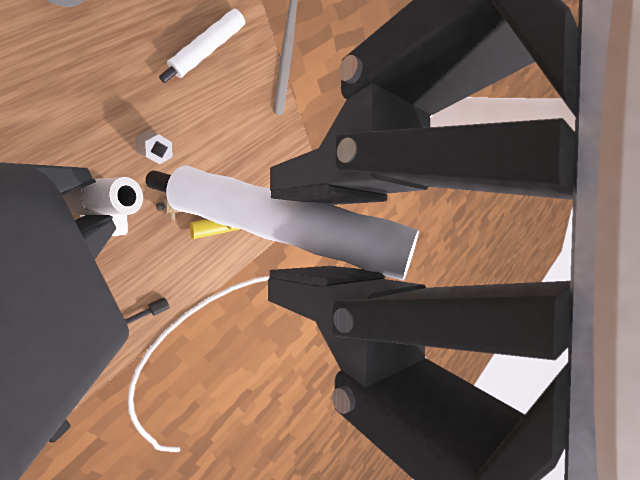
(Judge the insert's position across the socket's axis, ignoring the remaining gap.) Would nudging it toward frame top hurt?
Yes
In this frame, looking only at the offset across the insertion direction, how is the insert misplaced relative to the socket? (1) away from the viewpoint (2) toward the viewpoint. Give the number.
1
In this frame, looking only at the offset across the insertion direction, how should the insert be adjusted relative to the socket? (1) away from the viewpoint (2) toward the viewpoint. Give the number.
2
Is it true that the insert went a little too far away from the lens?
Yes
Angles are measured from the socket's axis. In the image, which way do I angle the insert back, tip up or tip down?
Tip down
